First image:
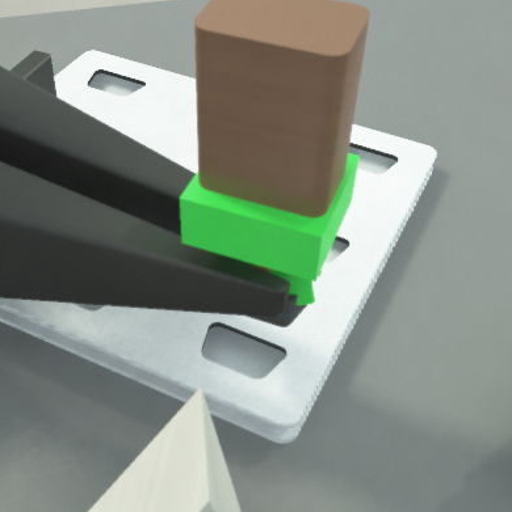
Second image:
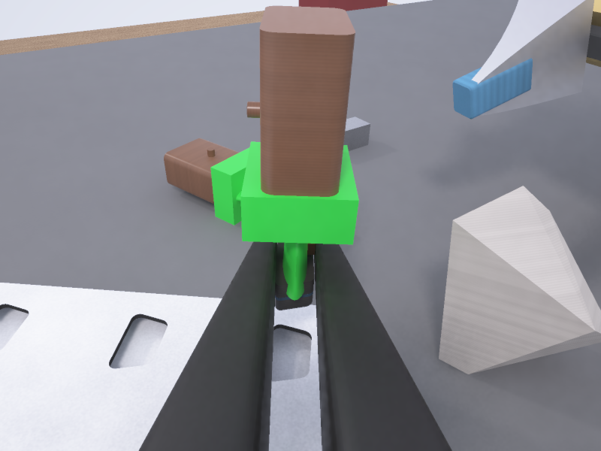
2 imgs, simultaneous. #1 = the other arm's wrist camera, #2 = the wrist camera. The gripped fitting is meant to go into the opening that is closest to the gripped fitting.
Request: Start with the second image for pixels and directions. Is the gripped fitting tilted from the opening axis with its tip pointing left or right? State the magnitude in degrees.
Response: left, 1°
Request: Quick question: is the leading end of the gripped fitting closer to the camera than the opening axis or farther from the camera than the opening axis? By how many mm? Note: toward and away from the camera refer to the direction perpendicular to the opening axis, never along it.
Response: farther, 5.3 mm
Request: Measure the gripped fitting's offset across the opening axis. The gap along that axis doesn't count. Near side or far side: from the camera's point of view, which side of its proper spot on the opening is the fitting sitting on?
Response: Far side
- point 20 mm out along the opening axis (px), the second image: (290, 301)
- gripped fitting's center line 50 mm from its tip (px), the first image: (276, 117)
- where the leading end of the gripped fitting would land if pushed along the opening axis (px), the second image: (292, 338)
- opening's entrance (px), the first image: (240, 351)
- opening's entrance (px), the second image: (289, 352)
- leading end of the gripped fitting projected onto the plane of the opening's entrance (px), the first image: (259, 360)
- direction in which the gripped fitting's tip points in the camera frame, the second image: [-0.04, 0.82, 0.57]
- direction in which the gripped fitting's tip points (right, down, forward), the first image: [0.00, 0.68, 0.73]
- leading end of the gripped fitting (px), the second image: (293, 287)
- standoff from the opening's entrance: 20.3 mm
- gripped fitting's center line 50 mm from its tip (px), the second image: (302, 113)
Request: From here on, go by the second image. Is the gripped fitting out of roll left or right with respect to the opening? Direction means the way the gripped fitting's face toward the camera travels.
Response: right
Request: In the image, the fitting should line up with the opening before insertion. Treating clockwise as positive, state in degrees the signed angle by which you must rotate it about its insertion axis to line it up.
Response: +5°
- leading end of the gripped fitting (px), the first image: (263, 304)
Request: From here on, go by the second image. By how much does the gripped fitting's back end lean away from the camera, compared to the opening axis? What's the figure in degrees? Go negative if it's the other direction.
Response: 0
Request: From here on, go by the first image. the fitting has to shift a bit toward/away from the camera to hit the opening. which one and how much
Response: away, 2.5 mm
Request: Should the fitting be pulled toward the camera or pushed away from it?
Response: pushed
